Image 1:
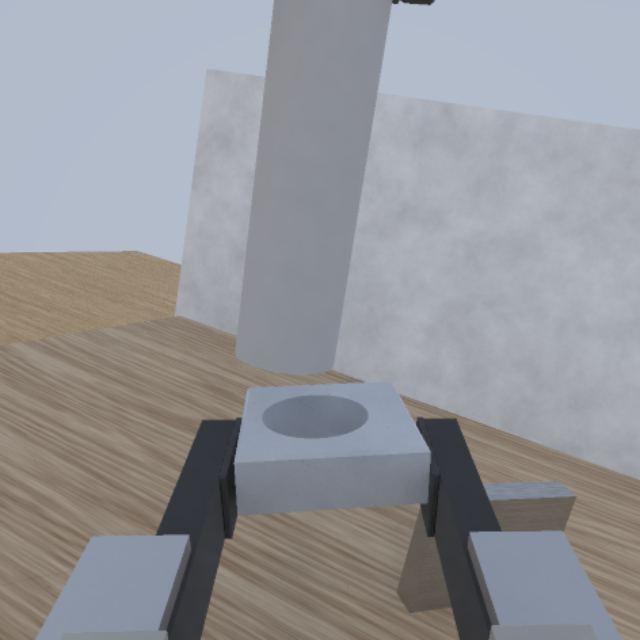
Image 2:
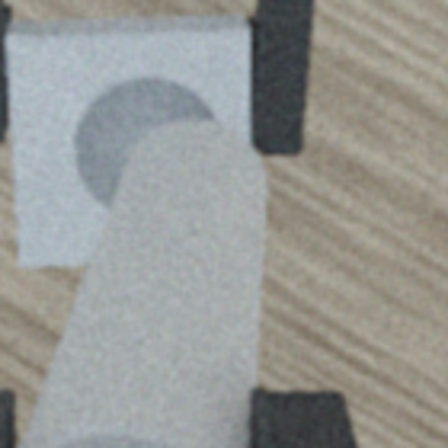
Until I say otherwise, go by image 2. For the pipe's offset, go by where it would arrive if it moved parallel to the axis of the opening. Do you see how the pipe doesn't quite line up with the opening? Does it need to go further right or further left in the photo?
It needs to go further left.
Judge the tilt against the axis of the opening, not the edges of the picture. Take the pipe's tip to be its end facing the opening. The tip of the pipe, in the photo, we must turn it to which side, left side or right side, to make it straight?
left
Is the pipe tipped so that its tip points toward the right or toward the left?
Its tip points toward the right.
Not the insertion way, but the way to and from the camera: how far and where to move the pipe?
4.4 mm closer to the camera
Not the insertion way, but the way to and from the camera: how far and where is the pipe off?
4.4 mm too far from the camera
